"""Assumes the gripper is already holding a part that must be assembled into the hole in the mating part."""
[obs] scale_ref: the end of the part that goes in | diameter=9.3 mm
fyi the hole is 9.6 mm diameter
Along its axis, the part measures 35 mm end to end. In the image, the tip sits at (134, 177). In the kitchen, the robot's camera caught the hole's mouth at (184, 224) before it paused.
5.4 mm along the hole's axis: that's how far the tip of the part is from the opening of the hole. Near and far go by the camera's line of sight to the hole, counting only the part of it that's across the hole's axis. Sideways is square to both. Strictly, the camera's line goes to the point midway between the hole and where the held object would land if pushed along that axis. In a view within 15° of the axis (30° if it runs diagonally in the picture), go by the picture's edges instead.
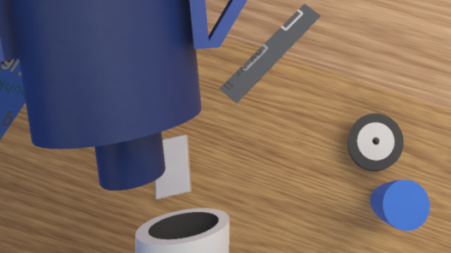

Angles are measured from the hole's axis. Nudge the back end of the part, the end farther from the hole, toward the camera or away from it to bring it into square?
Away from it
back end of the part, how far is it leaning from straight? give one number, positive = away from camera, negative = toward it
-7°
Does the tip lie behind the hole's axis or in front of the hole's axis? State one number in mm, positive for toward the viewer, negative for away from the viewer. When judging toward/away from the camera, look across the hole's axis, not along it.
-10
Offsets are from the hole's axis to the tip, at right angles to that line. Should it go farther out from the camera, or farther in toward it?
Farther in toward the camera, 10 mm.
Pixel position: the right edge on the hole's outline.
(218, 218)
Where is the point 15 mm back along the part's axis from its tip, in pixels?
(123, 90)
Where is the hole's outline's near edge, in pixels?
(186, 237)
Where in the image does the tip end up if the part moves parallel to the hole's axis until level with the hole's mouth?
(133, 210)
